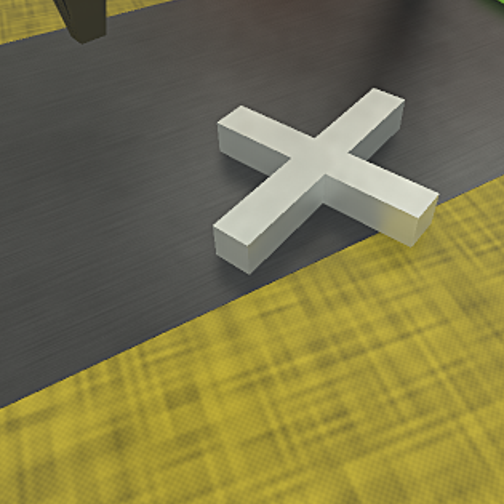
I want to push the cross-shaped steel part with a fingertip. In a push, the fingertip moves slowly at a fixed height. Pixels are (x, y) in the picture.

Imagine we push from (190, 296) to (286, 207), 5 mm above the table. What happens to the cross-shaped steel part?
It slides along with almost no turn.
